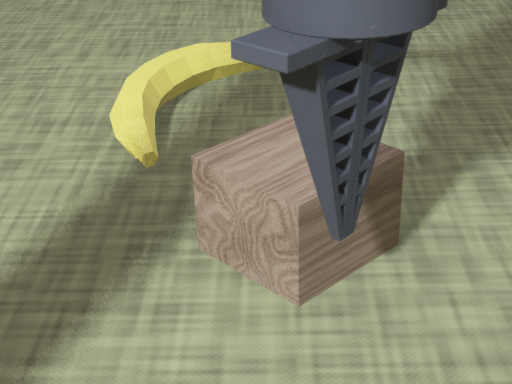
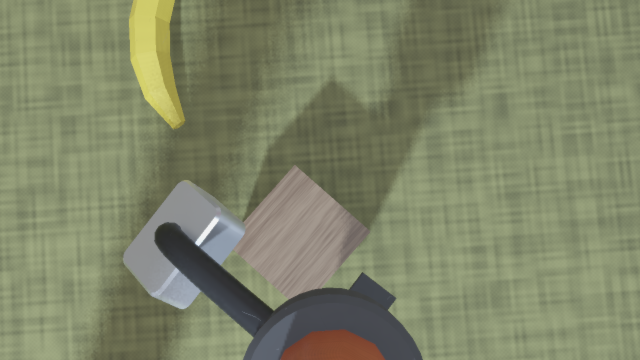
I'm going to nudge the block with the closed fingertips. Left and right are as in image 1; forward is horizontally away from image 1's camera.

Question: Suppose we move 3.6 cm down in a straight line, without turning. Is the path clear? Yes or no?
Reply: Yes
